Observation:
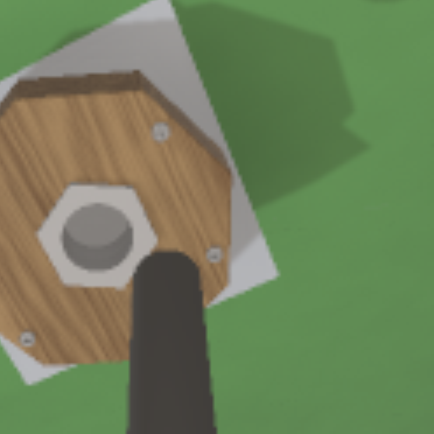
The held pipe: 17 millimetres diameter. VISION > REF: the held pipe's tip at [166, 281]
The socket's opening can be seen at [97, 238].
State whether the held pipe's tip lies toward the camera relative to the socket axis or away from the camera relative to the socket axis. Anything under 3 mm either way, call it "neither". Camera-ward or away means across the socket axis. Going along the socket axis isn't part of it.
Toward
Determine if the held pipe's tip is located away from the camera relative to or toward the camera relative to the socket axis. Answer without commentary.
Toward
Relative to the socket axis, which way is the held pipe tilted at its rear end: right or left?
Left
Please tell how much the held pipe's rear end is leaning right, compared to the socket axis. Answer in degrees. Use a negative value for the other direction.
-4.1
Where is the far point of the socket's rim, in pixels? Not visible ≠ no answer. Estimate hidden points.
[102, 271]
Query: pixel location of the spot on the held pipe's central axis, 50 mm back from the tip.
[169, 387]
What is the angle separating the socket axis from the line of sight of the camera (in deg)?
23.1 degrees
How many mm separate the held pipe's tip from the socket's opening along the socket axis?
Hard to tell from this far: probably 26 to 54 mm. A closer look would settle it.
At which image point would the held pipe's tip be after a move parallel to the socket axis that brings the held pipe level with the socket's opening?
[153, 215]
